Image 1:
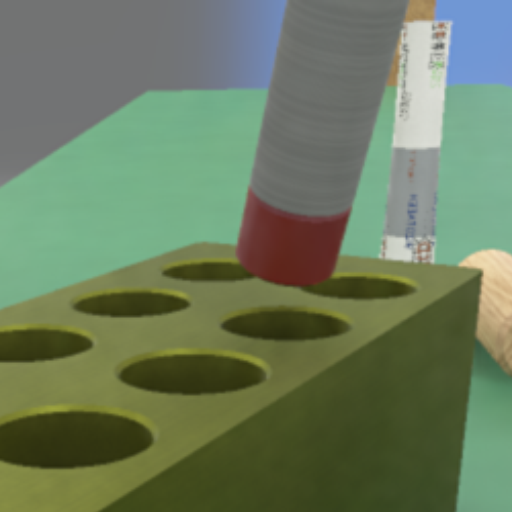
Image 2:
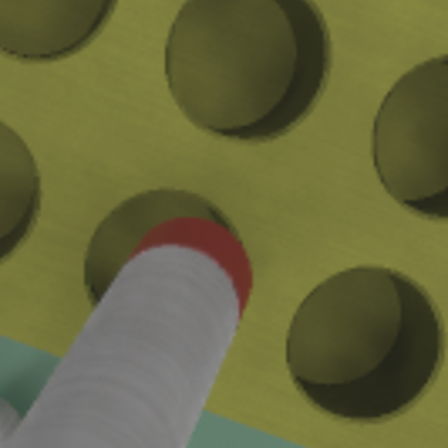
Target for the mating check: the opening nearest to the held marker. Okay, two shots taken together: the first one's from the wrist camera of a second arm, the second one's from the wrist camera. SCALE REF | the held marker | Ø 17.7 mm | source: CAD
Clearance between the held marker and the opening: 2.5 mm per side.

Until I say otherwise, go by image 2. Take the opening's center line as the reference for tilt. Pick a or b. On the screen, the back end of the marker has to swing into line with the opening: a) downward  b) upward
b
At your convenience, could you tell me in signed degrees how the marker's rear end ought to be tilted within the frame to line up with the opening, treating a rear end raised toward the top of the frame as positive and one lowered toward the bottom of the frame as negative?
+12°
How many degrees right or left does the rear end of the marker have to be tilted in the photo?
16° right.
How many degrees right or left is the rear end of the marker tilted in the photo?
16° left.
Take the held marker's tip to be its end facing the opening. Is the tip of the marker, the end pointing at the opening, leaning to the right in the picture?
Yes
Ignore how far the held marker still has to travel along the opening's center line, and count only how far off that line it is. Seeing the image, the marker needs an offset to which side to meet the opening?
The left
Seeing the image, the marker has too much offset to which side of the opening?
The right
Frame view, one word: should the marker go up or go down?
down
